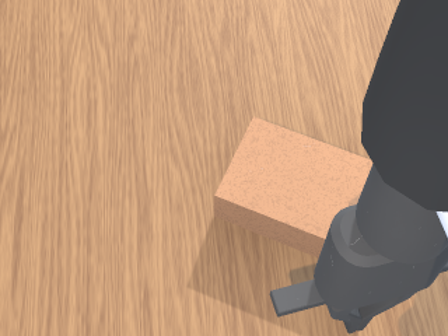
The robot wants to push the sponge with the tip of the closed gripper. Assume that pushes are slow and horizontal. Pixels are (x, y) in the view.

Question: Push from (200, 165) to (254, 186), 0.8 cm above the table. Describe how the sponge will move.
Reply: It slides along with almost no turn.
